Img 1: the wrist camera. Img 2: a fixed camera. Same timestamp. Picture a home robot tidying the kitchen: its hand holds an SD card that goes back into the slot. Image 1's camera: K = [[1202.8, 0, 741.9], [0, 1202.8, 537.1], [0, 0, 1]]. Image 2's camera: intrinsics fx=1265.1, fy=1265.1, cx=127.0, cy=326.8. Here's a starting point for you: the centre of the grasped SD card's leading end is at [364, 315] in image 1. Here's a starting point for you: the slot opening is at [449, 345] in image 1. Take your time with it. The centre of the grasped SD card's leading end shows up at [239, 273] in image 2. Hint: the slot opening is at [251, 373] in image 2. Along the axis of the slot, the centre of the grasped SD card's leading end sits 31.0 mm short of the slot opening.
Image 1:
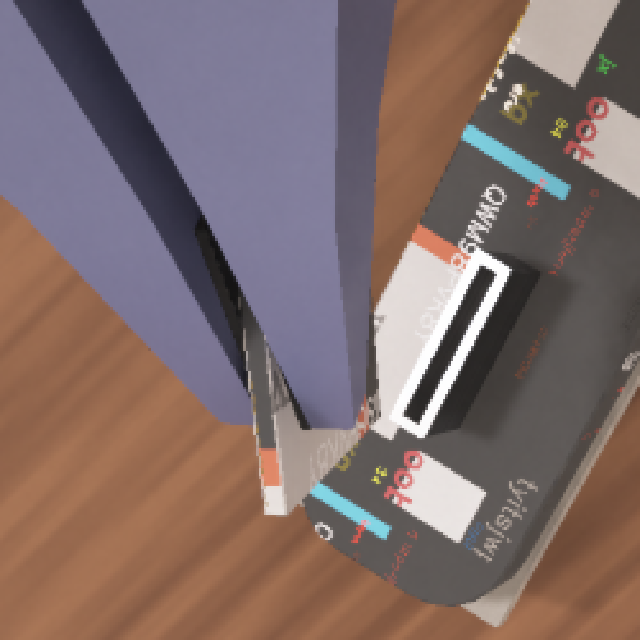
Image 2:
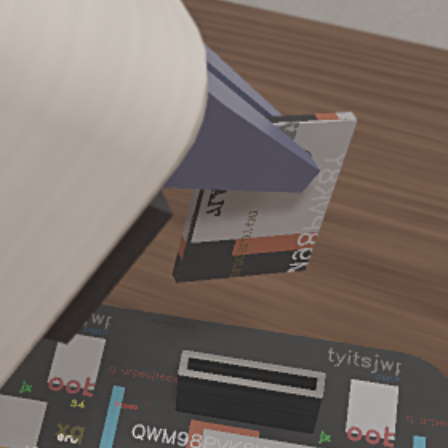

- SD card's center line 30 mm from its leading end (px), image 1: [269, 387]
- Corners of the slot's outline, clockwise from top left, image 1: [480, 262], [498, 273], [418, 425], [401, 415]
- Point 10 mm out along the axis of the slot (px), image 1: [420, 347]
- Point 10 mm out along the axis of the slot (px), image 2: [256, 345]
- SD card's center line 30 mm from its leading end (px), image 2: [282, 129]
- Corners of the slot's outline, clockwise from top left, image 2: [188, 357], [317, 378], [316, 390], [186, 369]
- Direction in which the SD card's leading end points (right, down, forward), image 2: [-0.16, 0.71, 0.69]
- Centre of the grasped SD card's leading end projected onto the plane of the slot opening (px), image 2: [226, 369]
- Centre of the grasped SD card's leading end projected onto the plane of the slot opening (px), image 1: [464, 315]

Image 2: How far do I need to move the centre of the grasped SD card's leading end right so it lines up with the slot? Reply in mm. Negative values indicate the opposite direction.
+4.8

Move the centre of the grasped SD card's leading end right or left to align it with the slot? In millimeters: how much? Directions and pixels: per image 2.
Right, 4.8 mm

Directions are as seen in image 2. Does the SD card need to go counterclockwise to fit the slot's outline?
No

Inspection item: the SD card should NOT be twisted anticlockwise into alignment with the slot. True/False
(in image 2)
True

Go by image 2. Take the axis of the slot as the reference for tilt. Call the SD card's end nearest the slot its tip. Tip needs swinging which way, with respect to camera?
Away from the camera.

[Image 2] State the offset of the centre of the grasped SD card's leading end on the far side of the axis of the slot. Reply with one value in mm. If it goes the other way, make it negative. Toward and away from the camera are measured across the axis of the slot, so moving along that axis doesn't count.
+0.1
